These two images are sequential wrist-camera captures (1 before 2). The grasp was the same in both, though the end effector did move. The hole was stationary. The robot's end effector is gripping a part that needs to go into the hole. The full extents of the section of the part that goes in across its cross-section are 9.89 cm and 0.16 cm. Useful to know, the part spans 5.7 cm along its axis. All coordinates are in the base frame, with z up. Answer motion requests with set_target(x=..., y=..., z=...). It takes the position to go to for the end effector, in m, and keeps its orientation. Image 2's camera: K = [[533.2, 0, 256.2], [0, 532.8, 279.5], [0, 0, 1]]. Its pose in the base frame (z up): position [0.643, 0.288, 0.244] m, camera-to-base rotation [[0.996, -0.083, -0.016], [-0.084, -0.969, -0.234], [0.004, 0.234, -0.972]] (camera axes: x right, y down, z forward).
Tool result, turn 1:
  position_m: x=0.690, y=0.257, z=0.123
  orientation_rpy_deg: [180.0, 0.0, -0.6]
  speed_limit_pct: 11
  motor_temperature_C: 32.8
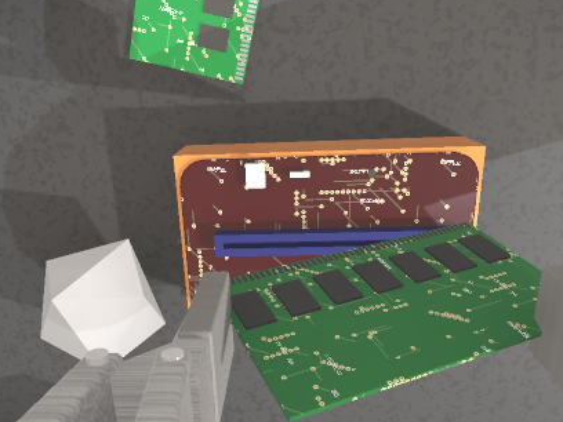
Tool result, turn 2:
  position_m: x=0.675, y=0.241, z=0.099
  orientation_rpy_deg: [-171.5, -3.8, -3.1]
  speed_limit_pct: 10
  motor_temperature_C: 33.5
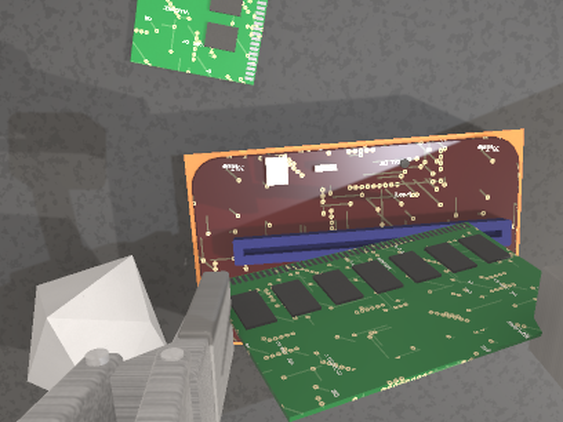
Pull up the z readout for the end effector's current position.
0.099 m
